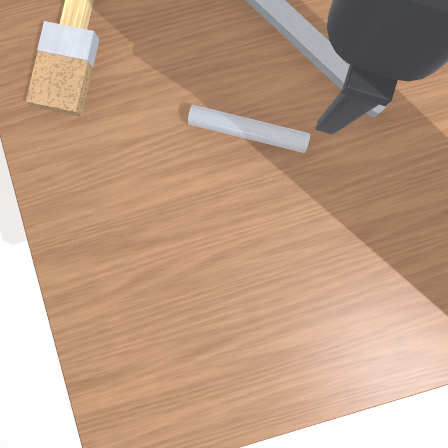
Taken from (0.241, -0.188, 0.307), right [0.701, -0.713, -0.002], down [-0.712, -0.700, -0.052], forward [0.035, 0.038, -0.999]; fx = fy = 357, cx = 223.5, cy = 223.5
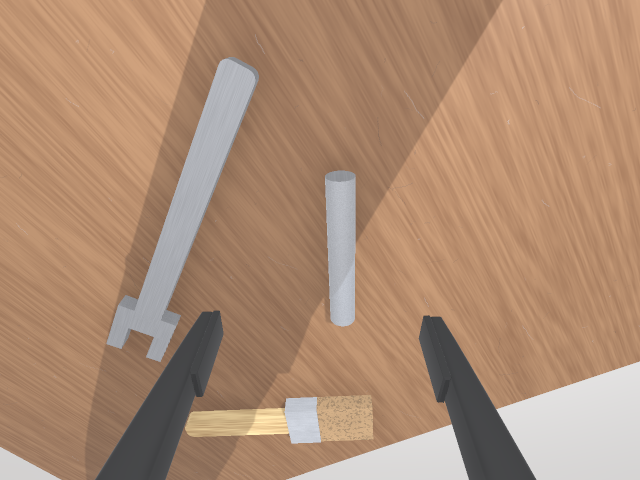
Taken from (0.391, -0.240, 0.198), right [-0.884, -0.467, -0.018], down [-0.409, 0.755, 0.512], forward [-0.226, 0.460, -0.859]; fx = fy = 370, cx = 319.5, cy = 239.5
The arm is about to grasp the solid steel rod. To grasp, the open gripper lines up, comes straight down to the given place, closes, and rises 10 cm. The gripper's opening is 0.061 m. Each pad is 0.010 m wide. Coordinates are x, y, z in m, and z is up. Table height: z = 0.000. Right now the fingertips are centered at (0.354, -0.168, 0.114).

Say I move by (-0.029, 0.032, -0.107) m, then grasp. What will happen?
It's held firmly, and lifts cleanly.

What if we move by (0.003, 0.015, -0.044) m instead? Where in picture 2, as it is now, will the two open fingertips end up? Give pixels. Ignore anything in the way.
(227, 270) and (370, 273)

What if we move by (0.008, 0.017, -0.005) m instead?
(184, 336) and (366, 340)

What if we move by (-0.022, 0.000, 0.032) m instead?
(275, 445) and (523, 452)
